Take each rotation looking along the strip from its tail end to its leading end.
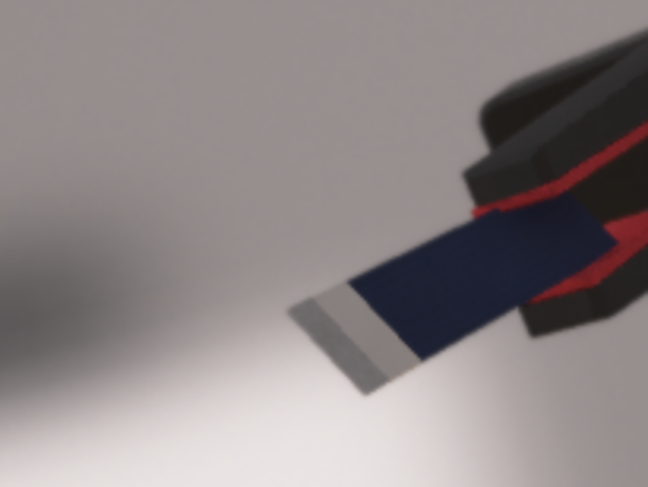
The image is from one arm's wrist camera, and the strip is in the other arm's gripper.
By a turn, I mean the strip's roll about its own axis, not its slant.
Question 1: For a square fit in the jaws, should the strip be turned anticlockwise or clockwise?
anticlockwise
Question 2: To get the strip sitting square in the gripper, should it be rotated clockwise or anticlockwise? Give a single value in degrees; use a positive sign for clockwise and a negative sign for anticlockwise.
-30
